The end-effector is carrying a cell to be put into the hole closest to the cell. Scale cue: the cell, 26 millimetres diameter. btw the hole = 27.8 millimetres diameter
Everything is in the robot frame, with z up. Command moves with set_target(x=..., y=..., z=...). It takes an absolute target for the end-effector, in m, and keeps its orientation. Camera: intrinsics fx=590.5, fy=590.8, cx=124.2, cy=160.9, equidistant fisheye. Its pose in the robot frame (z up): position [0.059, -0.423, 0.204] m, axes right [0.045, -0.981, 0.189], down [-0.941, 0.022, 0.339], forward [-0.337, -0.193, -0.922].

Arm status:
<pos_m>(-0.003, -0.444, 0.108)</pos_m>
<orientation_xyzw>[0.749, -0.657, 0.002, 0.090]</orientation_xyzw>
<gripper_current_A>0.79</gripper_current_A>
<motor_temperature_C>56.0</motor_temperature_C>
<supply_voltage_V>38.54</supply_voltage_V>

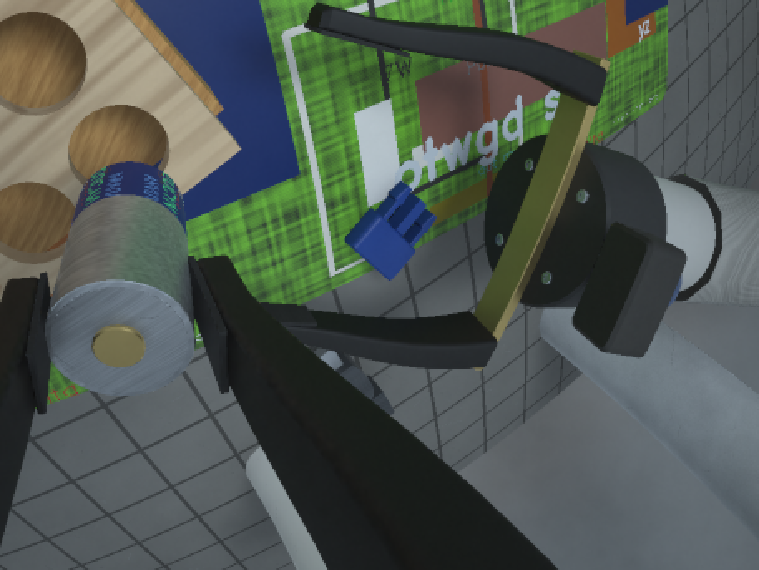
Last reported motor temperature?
56.0 C
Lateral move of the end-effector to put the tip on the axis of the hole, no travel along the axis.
set_target(x=0.002, y=-0.442, z=0.108)
